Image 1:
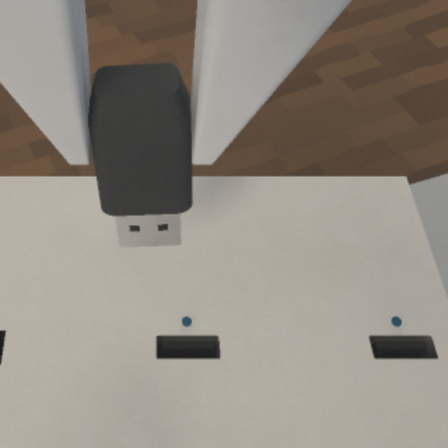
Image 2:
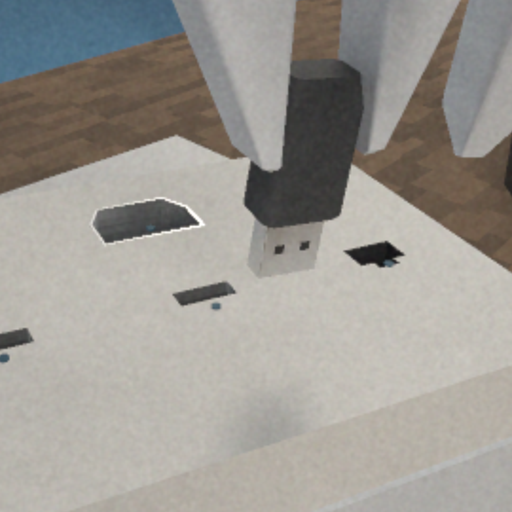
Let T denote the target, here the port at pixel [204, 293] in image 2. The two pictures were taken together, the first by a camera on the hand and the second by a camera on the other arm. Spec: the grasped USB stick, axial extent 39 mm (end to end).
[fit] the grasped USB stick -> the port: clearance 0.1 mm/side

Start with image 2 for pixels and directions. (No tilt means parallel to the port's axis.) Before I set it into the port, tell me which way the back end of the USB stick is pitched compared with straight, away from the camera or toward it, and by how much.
Toward the camera by 2°

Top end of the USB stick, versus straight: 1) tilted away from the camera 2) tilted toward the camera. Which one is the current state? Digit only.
2

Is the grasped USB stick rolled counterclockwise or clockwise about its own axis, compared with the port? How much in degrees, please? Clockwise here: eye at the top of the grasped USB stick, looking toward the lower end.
0 degrees

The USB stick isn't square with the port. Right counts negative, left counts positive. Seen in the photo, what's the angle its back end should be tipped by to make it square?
6°

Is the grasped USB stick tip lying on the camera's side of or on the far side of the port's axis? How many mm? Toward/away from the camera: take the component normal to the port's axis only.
Camera's side, 10 mm

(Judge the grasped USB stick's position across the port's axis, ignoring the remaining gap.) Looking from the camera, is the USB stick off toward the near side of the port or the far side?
Near side
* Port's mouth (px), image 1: x=187, y=347
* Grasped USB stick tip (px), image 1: x=150, y=237
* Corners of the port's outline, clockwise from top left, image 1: x=155, y=335, x=219, y=335, x=220, y=359, x=156, y=359
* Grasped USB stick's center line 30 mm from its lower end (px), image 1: x=140, y=122
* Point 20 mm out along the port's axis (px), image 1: x=193, y=294
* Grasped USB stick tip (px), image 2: x=280, y=267
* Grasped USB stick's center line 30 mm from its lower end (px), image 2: x=309, y=118
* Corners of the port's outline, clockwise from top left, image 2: x=171, y=293, x=226, y=280, x=237, y=292, x=181, y=306
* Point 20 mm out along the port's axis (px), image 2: x=208, y=203
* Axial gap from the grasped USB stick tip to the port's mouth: 13 mm
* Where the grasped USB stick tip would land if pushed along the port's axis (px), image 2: x=275, y=329
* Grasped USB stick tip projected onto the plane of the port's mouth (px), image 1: x=149, y=273
